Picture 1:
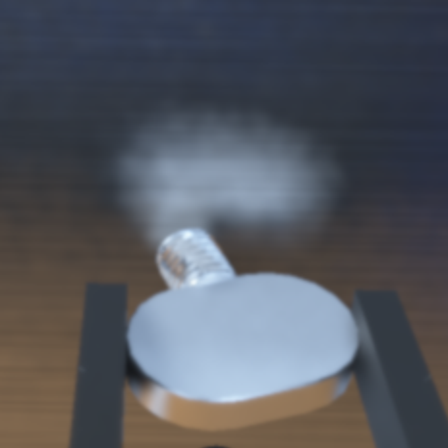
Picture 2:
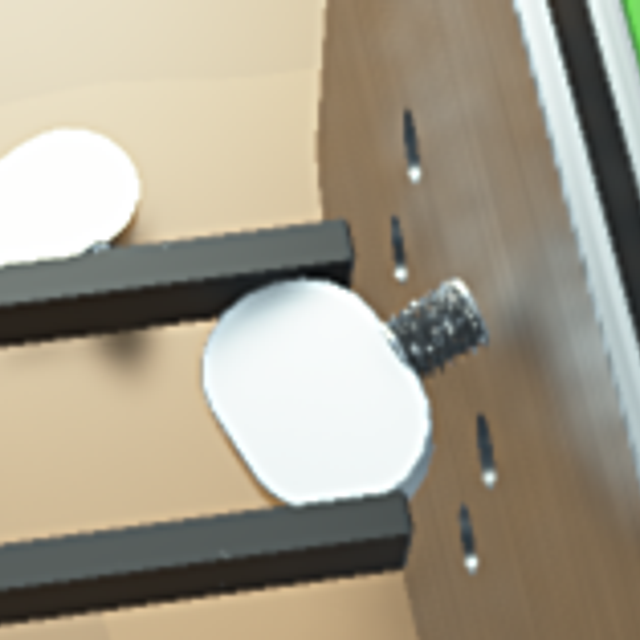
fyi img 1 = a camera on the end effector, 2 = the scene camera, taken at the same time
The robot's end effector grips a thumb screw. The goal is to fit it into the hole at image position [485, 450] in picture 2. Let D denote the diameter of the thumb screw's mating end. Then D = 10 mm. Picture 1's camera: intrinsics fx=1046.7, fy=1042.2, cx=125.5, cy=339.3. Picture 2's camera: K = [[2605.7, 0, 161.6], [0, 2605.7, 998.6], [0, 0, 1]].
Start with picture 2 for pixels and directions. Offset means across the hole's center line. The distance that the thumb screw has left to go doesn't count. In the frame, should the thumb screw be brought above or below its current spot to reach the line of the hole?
Below
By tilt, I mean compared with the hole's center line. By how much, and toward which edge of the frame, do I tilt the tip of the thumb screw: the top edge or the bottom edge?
21.1° toward the bottom edge
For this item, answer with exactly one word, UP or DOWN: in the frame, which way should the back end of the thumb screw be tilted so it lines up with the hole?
UP
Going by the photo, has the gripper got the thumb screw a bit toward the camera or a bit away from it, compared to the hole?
A bit toward the camera, 15.3 mm.
